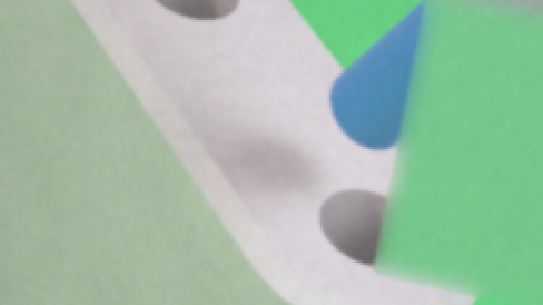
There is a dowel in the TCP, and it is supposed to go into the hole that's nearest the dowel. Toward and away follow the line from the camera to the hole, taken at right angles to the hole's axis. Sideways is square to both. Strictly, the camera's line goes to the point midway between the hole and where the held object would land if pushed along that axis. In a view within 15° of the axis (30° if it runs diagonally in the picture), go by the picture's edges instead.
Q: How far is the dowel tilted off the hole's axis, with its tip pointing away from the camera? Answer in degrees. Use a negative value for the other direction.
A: 15
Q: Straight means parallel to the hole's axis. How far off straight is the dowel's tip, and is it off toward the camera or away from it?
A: 15°, away from the camera
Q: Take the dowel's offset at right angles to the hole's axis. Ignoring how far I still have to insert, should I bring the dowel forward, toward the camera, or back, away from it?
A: I should bring it forward.
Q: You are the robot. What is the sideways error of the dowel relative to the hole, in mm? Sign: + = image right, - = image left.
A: -4 mm
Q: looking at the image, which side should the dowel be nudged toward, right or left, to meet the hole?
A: right
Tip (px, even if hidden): (363, 114)
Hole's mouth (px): (371, 228)
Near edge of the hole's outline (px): (356, 261)
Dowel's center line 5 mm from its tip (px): (397, 85)
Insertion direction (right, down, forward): [-0.24, 0.68, 0.69]
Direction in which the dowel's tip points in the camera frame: [-0.42, 0.36, 0.84]
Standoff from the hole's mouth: 9 mm
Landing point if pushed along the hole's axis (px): (328, 194)
